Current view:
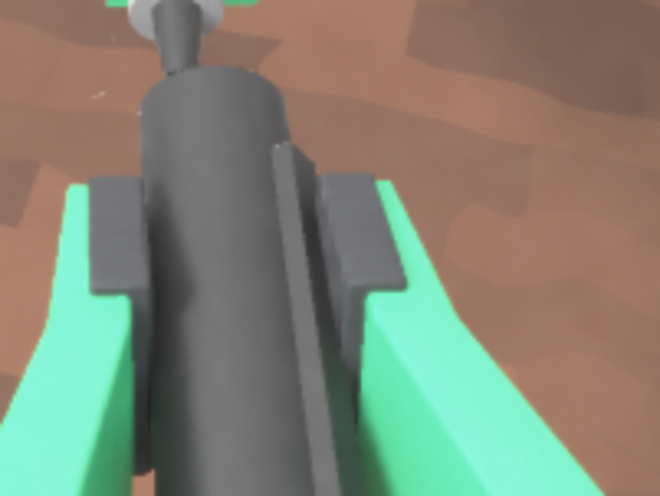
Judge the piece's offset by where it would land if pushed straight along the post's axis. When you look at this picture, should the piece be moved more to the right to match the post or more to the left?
left
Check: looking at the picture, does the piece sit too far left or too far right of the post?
Too far right
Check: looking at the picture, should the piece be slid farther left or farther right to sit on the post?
Farther left
